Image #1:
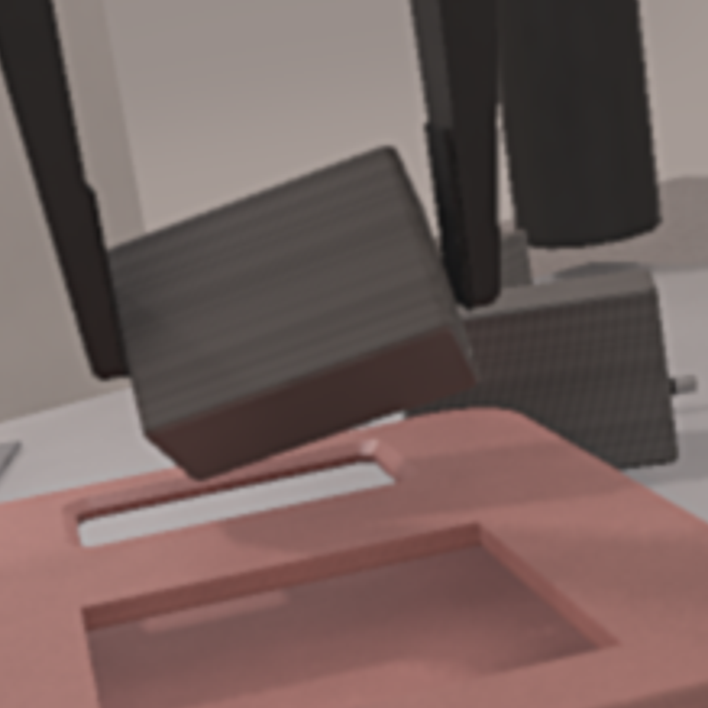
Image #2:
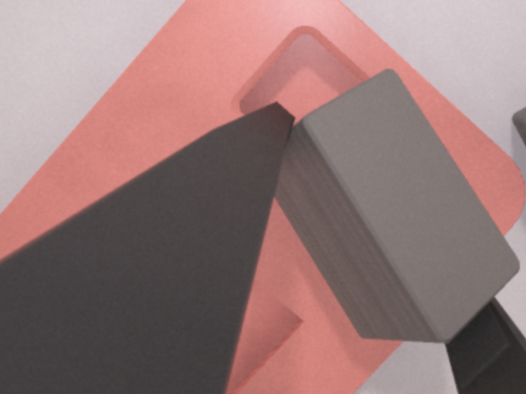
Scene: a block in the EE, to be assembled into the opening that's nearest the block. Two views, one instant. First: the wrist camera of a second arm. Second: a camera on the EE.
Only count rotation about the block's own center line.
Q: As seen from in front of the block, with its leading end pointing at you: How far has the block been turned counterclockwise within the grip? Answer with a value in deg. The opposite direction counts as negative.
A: +19
